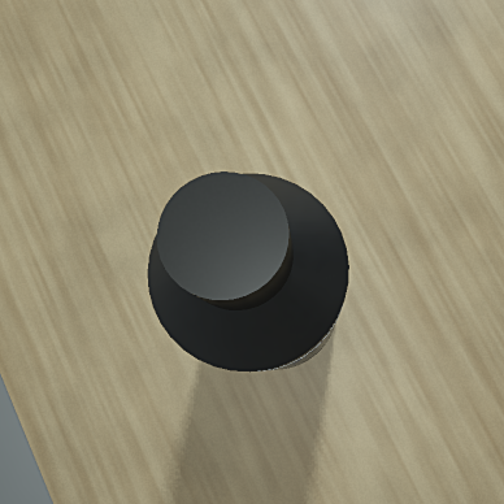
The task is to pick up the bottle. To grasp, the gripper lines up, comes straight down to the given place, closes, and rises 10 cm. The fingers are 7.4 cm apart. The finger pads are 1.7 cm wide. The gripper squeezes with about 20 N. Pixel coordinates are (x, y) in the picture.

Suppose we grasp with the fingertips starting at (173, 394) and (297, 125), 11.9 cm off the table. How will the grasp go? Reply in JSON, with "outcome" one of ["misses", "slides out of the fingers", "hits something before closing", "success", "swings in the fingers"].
{"outcome": "success"}
